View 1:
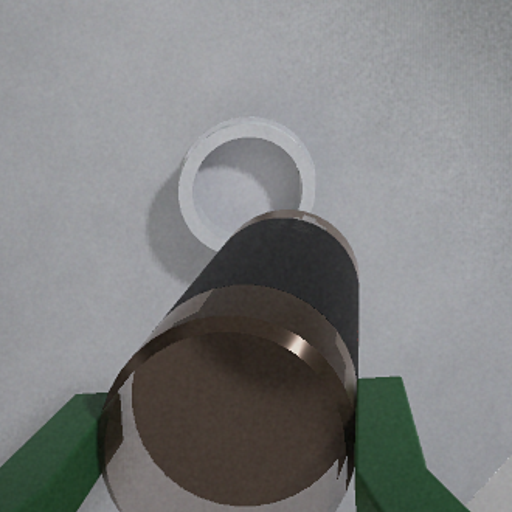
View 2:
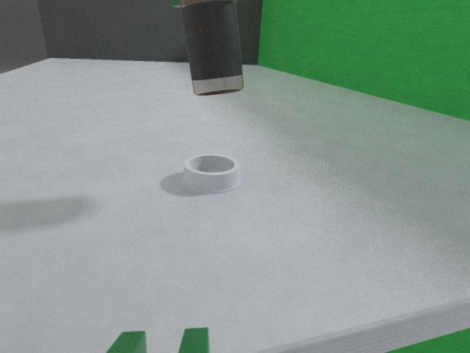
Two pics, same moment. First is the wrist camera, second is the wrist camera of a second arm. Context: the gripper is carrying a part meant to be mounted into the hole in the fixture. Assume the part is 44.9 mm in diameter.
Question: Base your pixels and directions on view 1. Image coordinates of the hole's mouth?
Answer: (248, 190)

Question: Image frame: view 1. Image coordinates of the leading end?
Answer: (288, 278)

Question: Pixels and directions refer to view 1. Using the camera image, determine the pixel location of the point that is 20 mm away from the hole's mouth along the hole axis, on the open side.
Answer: (247, 200)

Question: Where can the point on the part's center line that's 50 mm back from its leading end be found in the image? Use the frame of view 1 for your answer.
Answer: (260, 354)

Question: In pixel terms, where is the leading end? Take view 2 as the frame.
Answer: (219, 92)

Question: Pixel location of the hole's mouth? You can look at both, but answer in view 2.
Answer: (211, 163)

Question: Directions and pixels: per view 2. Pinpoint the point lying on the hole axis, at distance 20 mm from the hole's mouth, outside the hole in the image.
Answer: (212, 145)

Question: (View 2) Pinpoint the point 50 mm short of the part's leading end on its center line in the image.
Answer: (211, 30)

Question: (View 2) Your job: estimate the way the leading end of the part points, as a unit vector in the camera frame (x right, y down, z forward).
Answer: [0.11, 0.93, 0.34]

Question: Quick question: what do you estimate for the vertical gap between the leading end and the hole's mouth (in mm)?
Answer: 75.8 mm

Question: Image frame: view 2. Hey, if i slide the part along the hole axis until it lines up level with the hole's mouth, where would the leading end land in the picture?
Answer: (216, 170)

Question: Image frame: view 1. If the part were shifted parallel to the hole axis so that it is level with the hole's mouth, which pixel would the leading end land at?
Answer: (279, 221)

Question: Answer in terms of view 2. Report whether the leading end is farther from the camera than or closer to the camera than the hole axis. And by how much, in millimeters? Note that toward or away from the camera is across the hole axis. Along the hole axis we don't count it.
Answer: closer, 18.6 mm

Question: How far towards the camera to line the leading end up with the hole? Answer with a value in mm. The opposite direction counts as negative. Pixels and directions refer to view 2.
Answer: -18.6

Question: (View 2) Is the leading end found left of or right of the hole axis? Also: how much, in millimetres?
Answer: right, 4.9 mm

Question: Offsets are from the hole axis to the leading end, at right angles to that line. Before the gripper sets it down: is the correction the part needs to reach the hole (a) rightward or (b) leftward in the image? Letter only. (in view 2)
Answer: b

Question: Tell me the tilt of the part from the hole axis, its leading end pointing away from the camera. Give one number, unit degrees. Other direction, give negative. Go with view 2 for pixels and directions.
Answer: -5

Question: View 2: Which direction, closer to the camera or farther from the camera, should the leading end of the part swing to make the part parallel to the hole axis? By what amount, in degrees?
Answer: farther, 5°
